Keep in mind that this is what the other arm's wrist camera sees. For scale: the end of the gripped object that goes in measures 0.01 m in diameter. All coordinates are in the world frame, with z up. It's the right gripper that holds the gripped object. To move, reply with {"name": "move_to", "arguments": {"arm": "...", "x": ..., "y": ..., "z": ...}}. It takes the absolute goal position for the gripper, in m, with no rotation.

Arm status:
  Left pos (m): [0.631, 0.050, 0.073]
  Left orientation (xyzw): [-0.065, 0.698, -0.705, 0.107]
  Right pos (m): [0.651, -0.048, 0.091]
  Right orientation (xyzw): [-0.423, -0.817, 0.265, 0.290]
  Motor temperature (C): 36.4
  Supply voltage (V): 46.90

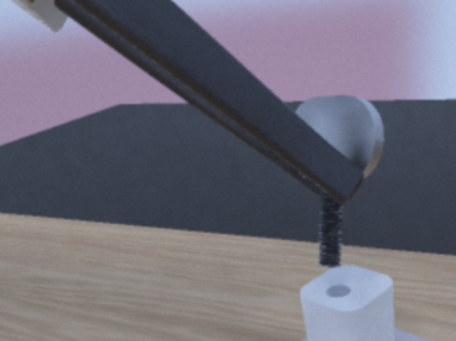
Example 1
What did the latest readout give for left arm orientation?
[-0.065, 0.698, -0.705, 0.107]
